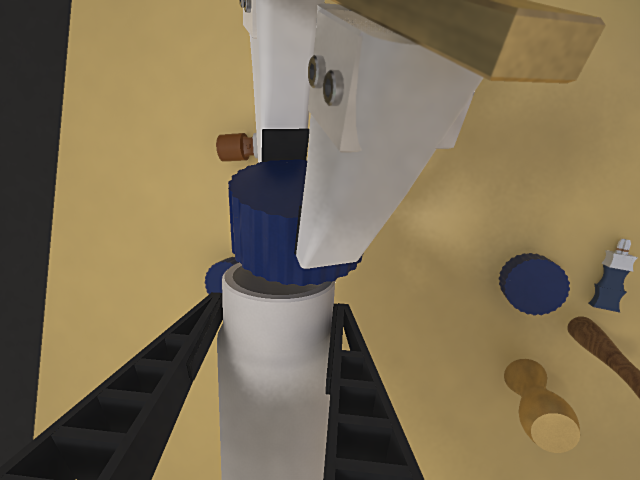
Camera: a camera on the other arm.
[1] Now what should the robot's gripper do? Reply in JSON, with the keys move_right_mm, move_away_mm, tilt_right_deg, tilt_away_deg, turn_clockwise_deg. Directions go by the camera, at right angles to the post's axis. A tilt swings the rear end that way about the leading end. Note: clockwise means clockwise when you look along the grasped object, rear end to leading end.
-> {"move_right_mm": -6.1, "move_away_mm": -0.7, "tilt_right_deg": 0, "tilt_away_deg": 14, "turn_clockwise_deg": 0}
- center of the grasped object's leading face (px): [298, 244]
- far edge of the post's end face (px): [281, 256]
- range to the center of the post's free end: 13.0 cm
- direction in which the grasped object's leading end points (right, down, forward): [-0.08, 0.85, 0.53]
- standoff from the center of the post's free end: 11.1 mm
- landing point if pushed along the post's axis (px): [297, 274]
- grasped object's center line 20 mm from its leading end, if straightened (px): [300, 186]
